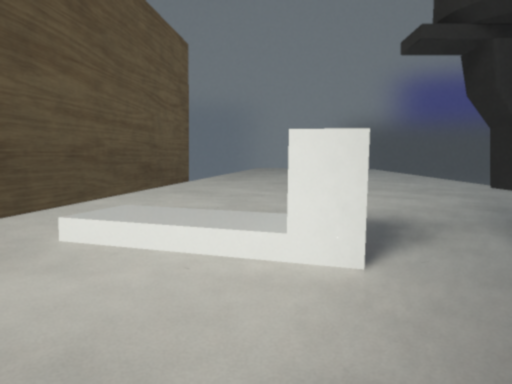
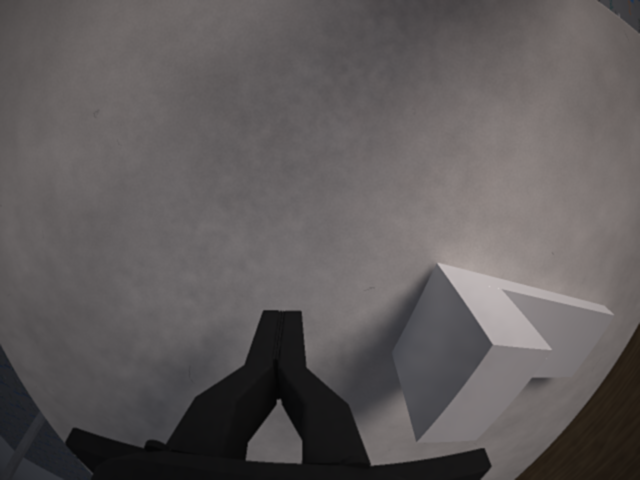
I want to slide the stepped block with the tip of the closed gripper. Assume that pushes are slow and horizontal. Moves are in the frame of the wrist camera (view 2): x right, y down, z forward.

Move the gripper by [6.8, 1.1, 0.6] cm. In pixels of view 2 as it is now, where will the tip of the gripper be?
[457, 347]

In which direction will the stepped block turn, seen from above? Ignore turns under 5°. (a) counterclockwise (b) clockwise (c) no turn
c
